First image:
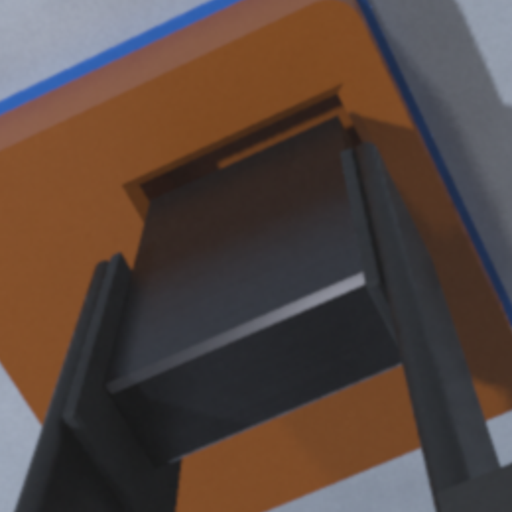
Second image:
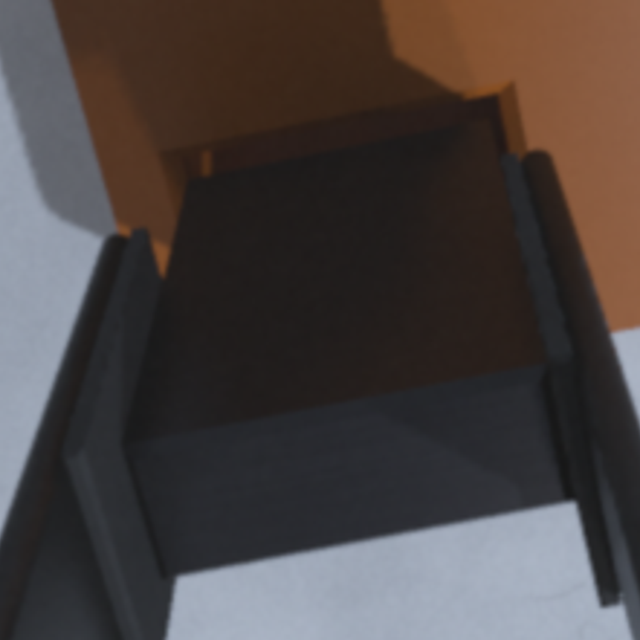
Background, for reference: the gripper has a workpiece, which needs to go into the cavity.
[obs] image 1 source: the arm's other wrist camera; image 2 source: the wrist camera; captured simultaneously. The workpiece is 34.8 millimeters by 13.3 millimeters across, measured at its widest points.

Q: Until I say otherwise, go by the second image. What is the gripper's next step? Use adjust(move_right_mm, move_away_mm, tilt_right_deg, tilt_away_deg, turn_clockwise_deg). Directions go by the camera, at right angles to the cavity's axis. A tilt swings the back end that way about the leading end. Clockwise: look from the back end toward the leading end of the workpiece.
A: adjust(0.4, 0.3, 0, 0, 0)
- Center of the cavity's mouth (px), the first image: [257, 183]
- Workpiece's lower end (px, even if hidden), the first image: [260, 188]
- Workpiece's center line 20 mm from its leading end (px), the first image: [260, 249]
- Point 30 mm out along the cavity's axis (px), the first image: [256, 279]
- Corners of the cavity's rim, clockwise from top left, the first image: [137, 189], [338, 97], [378, 177], [181, 265]
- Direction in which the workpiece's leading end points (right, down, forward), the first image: [-0.02, -0.27, 0.96]
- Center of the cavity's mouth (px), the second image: [353, 194]
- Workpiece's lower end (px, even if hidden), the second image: [349, 197]
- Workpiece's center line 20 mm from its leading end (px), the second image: [350, 288]
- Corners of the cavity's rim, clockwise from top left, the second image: [178, 164], [500, 99], [525, 224], [212, 286]
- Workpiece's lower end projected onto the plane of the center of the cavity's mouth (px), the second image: [349, 192]
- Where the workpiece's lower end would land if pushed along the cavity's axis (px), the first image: [260, 185]

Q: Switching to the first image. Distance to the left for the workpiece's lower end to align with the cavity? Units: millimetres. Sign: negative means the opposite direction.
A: 0.5
